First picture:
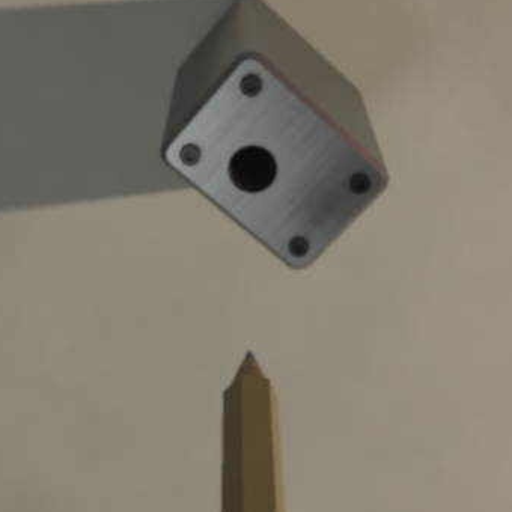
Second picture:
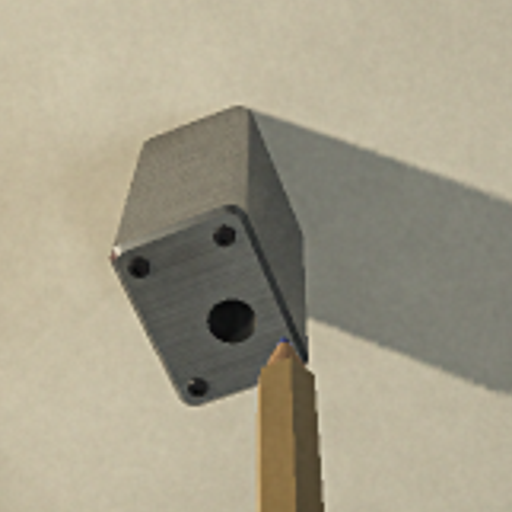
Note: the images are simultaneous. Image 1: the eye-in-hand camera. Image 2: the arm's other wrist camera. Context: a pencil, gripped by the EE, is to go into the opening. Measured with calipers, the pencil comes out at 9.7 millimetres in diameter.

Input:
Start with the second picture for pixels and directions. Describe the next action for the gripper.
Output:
Shift the pencil 10 mm to the left and 19 mm away from the viewer. Then guide it straight in.
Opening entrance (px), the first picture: (252, 169)
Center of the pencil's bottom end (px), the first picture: (249, 353)
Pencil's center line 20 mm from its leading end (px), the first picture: (250, 411)
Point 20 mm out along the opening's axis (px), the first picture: (253, 203)
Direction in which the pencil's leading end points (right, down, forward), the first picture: [-0.01, -0.54, 0.84]
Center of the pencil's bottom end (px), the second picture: (284, 339)
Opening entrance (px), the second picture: (232, 321)
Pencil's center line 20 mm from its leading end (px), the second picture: (286, 399)
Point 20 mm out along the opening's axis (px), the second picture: (228, 371)
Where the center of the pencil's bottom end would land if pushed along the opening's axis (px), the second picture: (283, 238)
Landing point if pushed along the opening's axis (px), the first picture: (248, 265)
